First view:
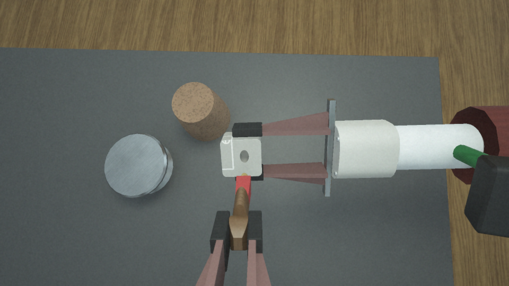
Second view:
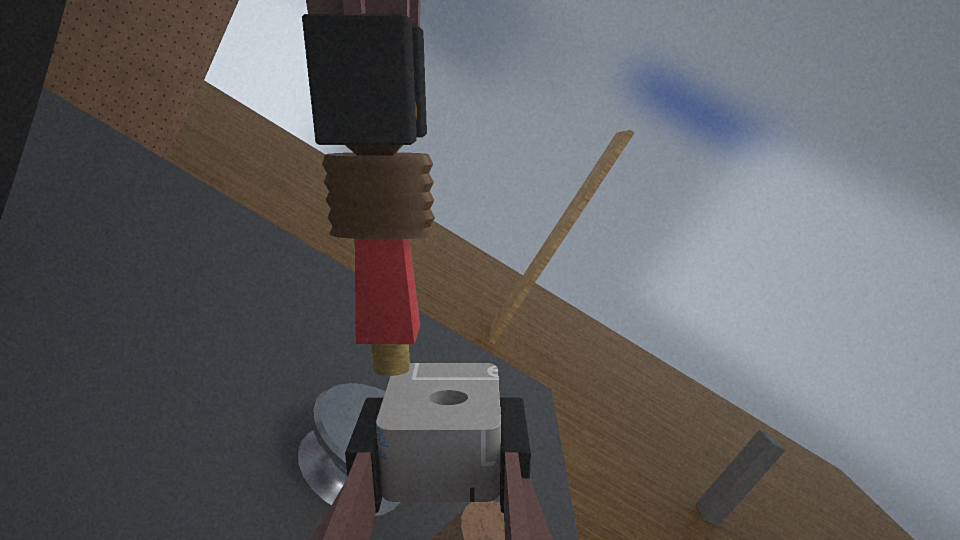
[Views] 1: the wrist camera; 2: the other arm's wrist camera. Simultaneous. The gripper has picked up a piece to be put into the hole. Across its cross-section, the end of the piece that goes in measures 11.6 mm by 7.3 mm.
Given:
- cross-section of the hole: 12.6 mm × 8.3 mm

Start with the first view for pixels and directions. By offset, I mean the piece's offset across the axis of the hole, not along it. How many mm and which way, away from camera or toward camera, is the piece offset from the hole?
17.4 mm away from the camera.

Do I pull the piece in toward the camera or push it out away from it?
Pull it in toward the camera, 17.4 mm.

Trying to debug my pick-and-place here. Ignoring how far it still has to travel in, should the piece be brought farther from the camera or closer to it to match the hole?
Closer

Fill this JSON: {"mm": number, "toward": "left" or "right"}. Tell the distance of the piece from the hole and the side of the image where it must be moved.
{"mm": 2.3, "toward": "left"}

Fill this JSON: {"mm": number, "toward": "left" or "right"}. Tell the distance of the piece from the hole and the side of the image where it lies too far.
{"mm": 2.3, "toward": "right"}

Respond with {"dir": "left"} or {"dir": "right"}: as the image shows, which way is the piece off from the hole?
{"dir": "right"}
